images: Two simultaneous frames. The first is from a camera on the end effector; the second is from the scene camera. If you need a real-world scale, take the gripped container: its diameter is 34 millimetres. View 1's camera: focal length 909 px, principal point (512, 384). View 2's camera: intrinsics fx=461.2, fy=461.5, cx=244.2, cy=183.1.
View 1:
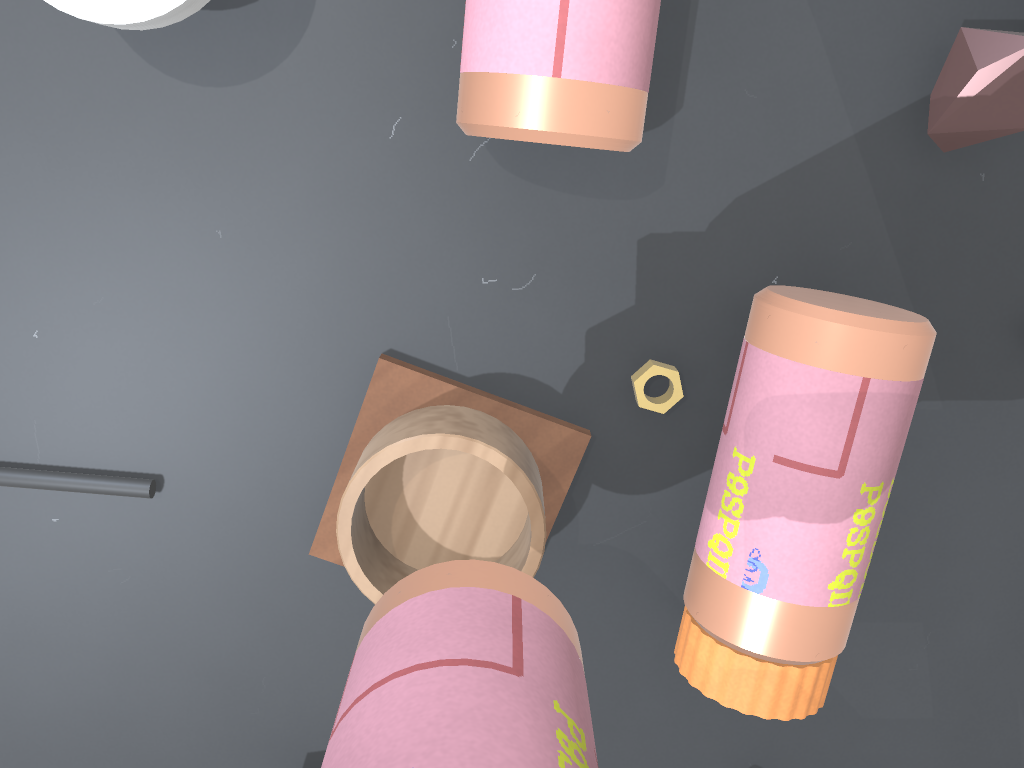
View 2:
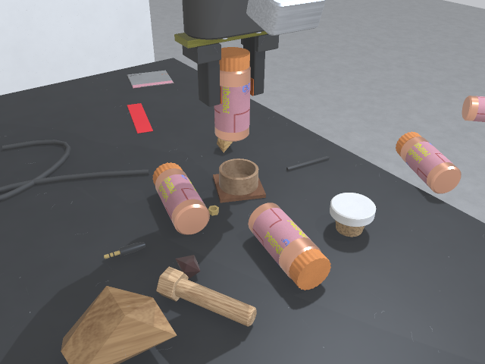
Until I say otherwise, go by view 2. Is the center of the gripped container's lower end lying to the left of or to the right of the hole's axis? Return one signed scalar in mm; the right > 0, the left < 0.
-6.8
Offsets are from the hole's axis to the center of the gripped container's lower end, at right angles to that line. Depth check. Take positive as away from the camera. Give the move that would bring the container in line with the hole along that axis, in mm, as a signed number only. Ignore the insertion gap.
+3.0
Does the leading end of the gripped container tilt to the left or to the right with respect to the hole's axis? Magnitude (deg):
0.0°
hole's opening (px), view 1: (441, 534)
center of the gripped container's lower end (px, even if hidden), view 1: (470, 654)
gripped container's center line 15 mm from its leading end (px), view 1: (465, 714)
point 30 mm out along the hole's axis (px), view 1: (428, 610)
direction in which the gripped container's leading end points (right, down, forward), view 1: [0.00, -0.26, 0.97]
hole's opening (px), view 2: (238, 168)
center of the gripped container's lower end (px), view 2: (232, 134)
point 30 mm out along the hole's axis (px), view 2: (238, 143)
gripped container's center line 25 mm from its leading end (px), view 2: (232, 111)
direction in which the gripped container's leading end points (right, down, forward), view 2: [-0.01, 0.83, 0.55]
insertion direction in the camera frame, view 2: [-0.01, 0.83, 0.55]
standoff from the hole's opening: 41.8 mm
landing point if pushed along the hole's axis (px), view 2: (232, 170)
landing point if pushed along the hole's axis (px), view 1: (478, 539)
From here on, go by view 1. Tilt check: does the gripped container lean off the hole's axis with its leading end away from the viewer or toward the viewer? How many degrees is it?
0.0°
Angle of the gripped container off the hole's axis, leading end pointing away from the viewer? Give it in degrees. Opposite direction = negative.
0.0
